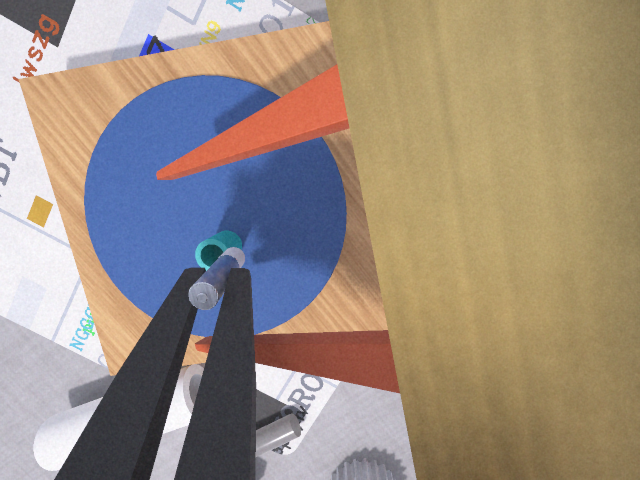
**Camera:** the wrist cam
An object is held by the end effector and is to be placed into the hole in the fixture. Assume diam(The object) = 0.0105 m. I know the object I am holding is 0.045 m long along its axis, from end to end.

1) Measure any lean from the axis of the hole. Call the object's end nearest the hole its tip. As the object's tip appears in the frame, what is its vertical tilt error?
Tip tilted up
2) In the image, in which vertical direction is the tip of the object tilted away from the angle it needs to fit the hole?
Up
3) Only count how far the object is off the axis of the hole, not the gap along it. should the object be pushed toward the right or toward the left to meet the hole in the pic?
toward the left
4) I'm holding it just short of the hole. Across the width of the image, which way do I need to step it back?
To the left.
